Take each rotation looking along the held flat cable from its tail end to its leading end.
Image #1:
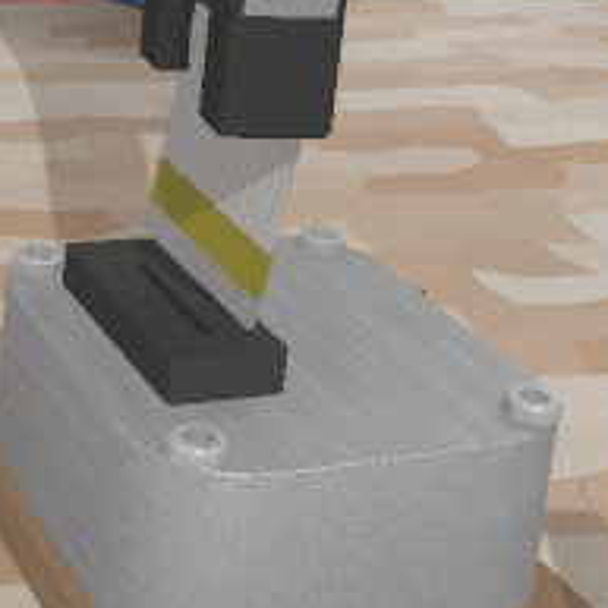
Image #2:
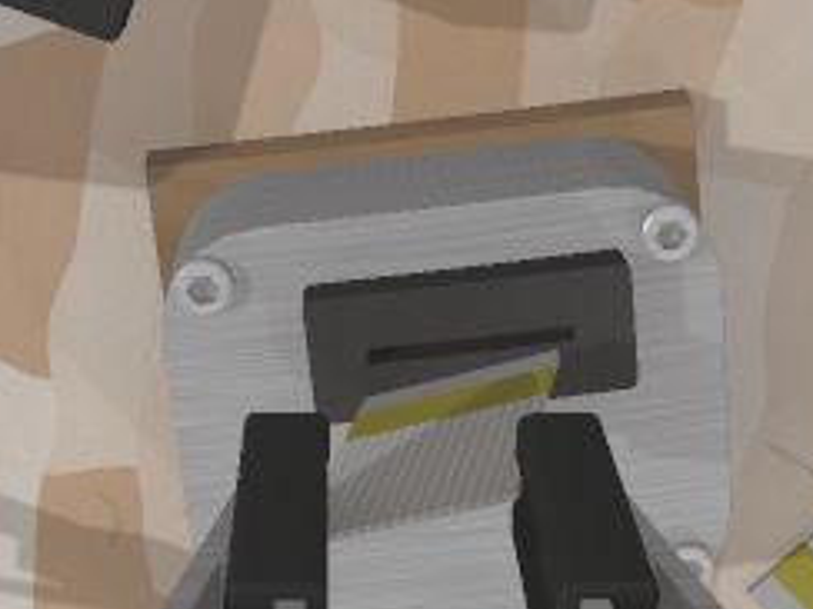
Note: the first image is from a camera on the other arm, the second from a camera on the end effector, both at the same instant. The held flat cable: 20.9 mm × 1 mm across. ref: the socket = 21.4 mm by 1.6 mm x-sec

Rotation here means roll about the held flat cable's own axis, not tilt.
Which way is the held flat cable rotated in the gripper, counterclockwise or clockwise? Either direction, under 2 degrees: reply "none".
Counterclockwise
